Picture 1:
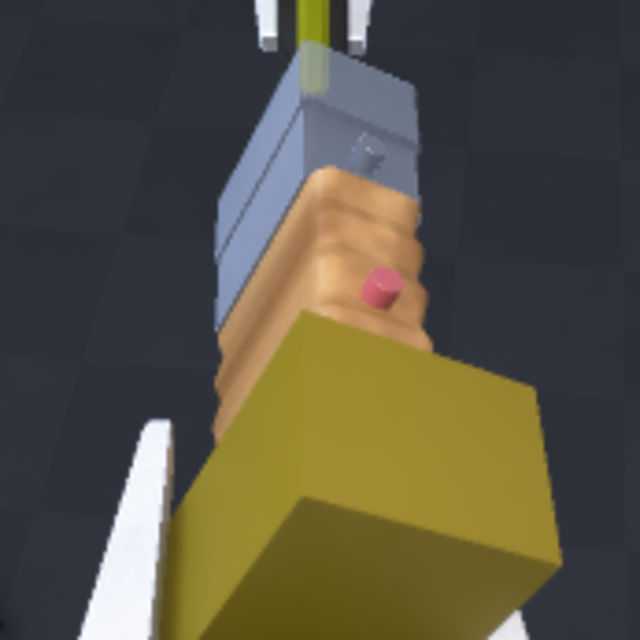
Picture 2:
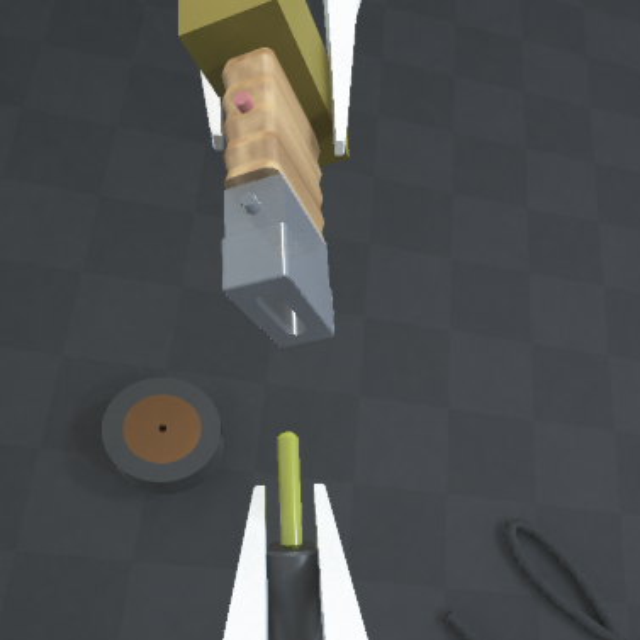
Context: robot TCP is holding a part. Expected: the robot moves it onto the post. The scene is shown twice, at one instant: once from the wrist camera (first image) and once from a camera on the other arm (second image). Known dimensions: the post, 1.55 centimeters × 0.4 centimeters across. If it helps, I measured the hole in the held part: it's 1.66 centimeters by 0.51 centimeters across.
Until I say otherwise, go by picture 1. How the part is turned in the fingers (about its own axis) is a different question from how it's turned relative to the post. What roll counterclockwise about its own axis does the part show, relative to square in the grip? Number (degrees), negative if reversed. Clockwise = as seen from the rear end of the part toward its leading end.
-24
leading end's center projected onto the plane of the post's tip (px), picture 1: (313, 77)
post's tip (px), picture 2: (287, 434)

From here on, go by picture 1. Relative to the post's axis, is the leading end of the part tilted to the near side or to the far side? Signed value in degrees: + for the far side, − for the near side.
-15
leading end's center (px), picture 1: (313, 147)

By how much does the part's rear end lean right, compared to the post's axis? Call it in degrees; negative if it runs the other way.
0
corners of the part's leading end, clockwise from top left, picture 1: (304, 35), (418, 85), (322, 243), (216, 204)
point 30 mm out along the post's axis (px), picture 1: (314, 124)

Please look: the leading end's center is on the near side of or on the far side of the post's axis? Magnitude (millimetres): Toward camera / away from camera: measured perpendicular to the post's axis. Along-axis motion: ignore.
far side, 5 mm

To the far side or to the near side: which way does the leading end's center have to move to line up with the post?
near side
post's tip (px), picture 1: (313, 41)
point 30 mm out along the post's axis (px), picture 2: (281, 279)
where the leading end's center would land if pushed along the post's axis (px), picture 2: (287, 436)
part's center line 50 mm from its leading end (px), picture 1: (316, 488)
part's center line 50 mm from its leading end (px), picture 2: (274, 107)
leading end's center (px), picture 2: (283, 315)

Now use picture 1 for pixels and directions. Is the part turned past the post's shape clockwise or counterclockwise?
clockwise

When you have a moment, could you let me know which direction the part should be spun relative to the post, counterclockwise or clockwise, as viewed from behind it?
Counterclockwise
